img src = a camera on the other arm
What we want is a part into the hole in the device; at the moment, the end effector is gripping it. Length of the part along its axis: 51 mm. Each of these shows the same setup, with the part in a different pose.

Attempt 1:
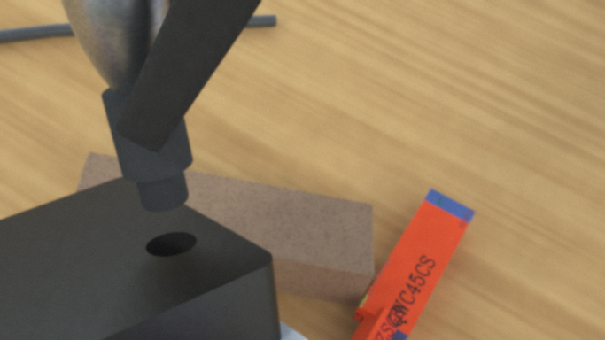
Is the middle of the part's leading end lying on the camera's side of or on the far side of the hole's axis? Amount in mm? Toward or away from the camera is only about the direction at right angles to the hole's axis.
Far side, 4 mm
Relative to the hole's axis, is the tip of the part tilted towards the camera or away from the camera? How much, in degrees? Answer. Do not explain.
Away, 1.2°
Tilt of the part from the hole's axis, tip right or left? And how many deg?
Right, 2.6°
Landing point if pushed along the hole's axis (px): (171, 233)

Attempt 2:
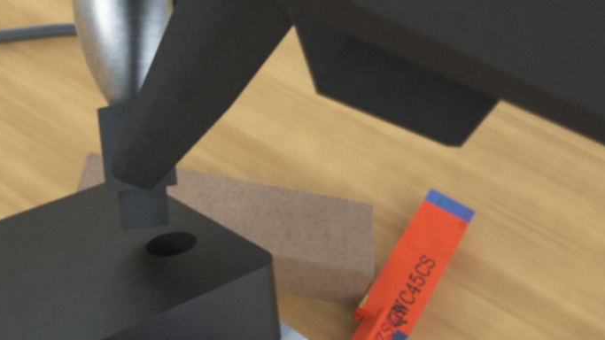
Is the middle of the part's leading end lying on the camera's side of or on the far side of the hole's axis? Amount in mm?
Far side, 1 mm
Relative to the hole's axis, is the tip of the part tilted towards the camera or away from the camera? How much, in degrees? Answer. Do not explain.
Towards, 20.3°
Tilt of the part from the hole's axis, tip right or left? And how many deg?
Left, 5.2°
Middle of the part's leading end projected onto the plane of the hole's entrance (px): (149, 244)

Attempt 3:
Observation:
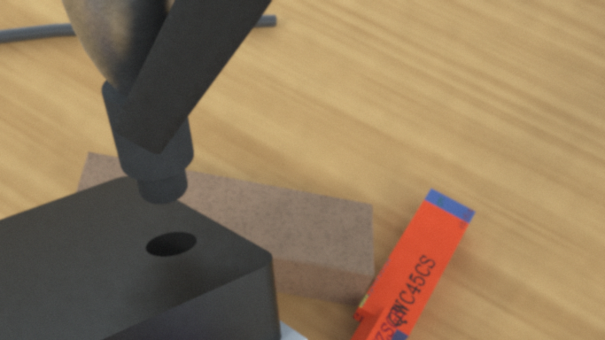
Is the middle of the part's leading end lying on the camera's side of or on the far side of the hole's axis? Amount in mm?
Far side, 3 mm
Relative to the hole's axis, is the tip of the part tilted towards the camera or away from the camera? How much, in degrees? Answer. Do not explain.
Away, 14.7°
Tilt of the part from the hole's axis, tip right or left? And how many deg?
Right, 1.3°
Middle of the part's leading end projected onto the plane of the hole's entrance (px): (172, 236)

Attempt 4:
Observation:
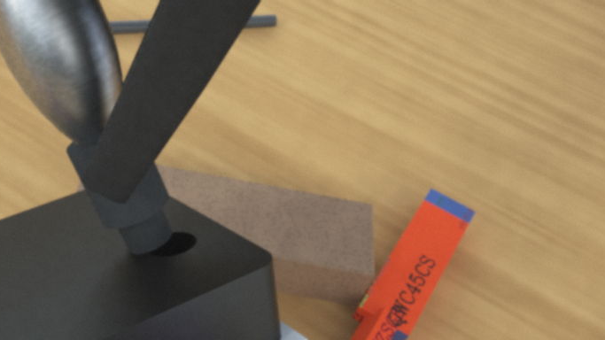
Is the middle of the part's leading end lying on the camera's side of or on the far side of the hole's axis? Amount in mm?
Far side, 1 mm
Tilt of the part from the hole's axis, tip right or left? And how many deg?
Right, 12.3°
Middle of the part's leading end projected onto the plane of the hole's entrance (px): (151, 245)

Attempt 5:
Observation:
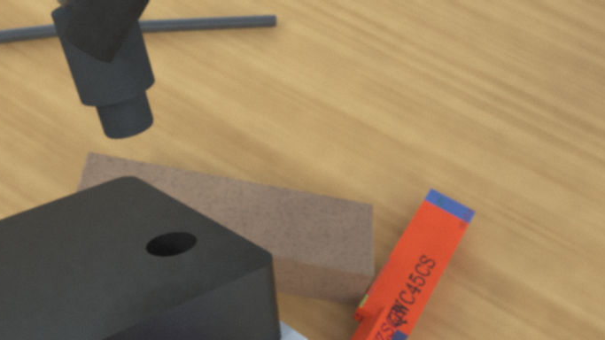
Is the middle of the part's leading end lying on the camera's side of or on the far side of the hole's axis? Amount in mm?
Far side, 3 mm
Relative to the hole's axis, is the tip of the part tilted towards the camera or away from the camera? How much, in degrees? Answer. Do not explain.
Away, 3.2°
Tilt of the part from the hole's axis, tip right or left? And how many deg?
Right, 5.6°
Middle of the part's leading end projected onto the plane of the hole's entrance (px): (152, 239)
